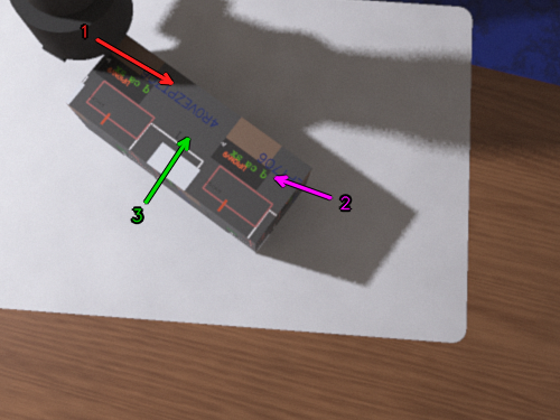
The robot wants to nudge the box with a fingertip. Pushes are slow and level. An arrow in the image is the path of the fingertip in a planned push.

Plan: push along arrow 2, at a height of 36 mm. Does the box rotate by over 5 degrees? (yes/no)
no
